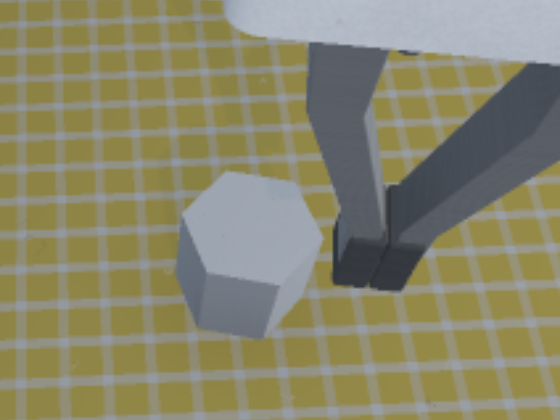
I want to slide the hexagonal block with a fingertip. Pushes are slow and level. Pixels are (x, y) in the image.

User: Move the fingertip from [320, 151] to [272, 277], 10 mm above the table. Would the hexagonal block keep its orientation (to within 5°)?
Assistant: No

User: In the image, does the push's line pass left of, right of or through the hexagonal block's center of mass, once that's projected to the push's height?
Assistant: Right of it

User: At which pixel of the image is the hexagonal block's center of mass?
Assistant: [244, 257]

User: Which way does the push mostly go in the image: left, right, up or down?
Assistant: down
